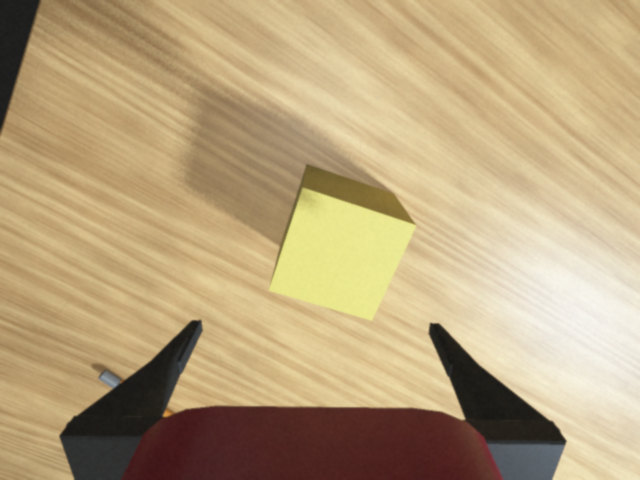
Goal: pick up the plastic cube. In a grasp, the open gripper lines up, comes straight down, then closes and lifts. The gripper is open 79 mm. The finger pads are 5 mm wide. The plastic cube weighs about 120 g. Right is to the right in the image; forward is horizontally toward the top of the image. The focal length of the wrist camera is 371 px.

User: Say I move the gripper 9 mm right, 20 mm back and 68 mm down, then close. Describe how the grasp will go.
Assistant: A finger catches its edge, and pushes it aside.

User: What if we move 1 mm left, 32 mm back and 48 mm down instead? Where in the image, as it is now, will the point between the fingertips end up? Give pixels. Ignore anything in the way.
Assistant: (314, 321)

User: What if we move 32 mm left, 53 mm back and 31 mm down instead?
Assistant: (250, 379)

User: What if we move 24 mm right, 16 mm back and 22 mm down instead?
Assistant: (374, 327)

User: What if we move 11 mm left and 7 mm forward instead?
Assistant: (284, 310)

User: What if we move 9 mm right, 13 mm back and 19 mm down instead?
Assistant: (338, 324)

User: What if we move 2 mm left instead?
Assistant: (311, 326)
